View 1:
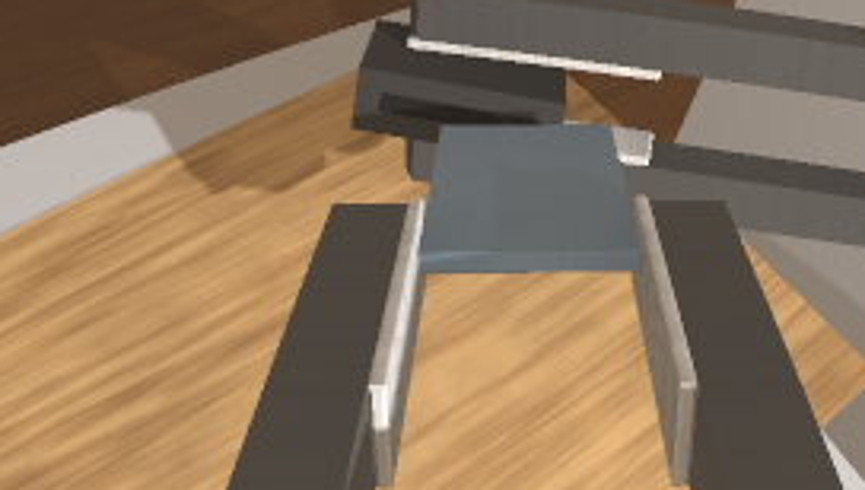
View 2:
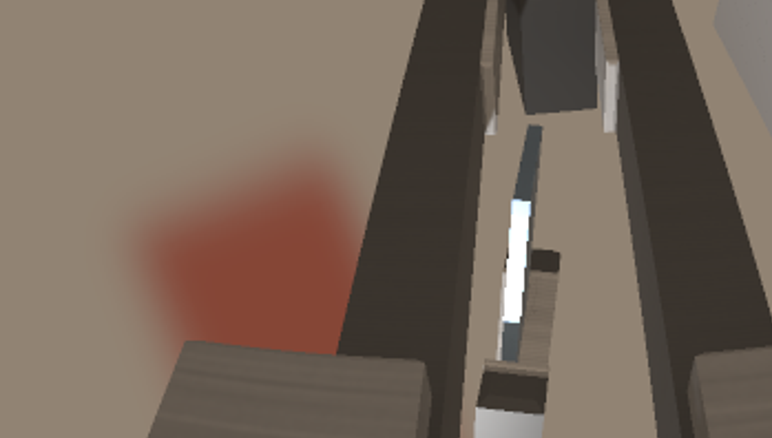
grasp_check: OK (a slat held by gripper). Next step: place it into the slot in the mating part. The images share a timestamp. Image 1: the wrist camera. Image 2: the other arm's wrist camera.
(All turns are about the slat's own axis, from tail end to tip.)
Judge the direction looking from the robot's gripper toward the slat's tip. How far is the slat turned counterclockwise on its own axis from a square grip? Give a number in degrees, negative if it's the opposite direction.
0
